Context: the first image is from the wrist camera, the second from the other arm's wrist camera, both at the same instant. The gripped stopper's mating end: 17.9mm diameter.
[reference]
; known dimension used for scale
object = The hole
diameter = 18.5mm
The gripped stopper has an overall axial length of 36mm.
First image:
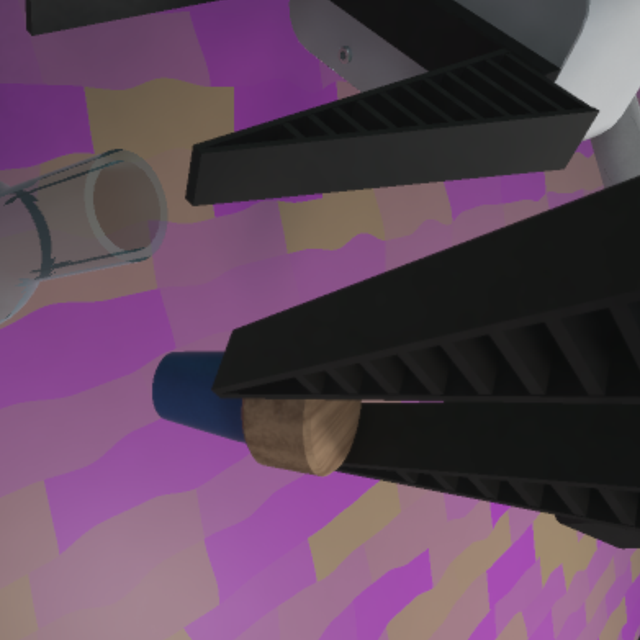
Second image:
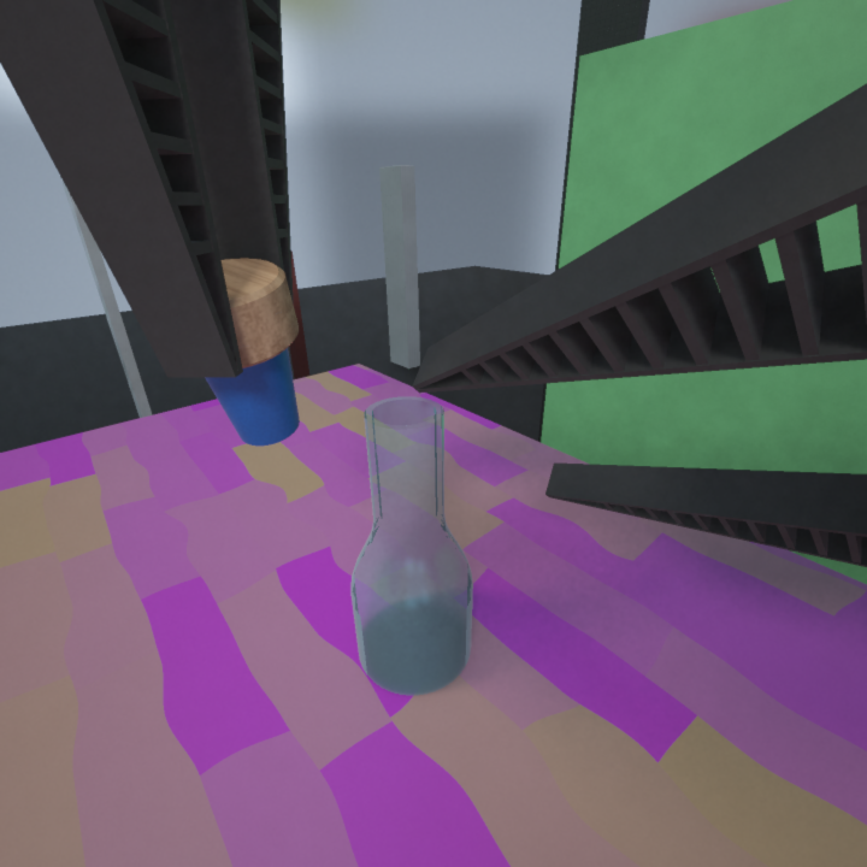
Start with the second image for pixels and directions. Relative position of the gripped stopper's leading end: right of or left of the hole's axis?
Left
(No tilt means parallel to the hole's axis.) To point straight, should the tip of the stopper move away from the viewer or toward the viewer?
toward
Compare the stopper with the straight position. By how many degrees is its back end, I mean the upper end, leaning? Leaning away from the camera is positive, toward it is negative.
-12°
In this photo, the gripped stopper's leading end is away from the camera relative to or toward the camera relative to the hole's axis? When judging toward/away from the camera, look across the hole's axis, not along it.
Toward
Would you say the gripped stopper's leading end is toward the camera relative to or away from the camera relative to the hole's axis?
Toward
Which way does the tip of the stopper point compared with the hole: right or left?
Right
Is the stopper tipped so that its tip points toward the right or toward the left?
Its tip points toward the right.
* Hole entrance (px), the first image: [128, 206]
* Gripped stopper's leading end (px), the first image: [172, 386]
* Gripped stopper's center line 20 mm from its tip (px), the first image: [258, 398]
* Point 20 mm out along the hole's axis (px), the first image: [199, 186]
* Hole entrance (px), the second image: [404, 411]
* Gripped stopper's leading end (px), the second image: [269, 426]
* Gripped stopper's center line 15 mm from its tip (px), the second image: [250, 373]
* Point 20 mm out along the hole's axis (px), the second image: [400, 343]
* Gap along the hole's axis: 6 mm
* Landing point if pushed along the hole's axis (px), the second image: [274, 448]
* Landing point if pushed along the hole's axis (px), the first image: [151, 386]
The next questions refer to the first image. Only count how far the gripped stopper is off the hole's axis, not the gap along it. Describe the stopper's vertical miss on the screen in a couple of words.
Too far down
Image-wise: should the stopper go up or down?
Up
